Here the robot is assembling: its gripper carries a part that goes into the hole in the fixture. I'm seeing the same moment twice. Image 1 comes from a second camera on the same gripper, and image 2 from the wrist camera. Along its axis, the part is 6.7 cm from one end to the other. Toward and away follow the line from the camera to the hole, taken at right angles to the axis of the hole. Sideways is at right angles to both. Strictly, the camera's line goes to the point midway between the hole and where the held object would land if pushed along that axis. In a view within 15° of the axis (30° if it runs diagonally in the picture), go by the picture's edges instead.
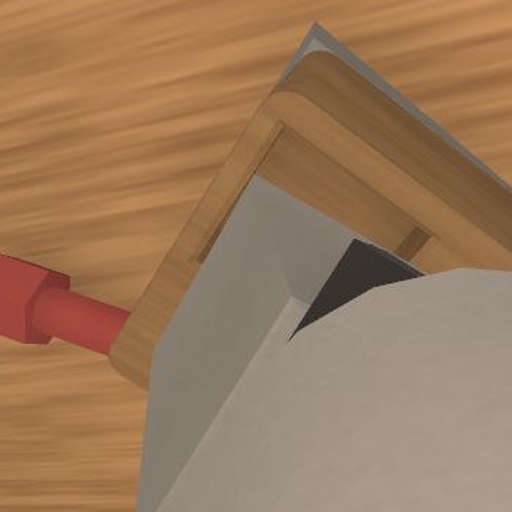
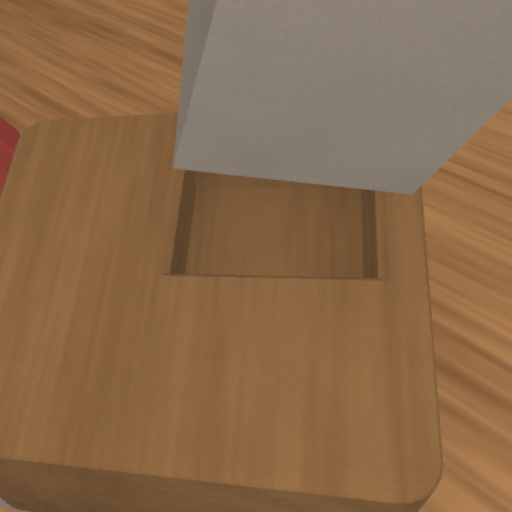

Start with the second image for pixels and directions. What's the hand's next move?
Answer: Tilt the part's back end 15° left and 12° farther from the camera, pivoting on its leading end. Twist it 2° clockwise, as seen from its back end. Move the part 4 mm left and 1 mm farther from the camera. Then push it straight in.

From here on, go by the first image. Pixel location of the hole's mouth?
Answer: (308, 252)

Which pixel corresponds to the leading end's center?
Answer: (292, 310)

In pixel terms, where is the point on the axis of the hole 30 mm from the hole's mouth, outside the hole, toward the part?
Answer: (285, 305)

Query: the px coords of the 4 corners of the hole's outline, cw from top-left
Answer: (281, 129), (431, 239), (330, 353), (193, 263)

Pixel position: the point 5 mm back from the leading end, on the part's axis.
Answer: (295, 319)

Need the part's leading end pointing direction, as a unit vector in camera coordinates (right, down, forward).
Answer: [-0.19, -0.46, 0.87]

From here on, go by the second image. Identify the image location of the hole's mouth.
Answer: (273, 193)

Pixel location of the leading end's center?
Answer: (294, 82)

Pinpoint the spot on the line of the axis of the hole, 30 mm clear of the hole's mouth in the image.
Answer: (276, 101)

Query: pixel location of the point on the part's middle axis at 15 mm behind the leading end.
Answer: (320, 30)

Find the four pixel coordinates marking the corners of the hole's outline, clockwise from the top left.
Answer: (189, 129), (374, 121), (379, 273), (168, 269)

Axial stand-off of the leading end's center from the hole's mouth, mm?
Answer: 36 mm

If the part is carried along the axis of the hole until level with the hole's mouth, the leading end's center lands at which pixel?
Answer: (288, 197)

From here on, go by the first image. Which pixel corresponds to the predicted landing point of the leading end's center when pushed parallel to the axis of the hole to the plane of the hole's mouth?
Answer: (318, 245)
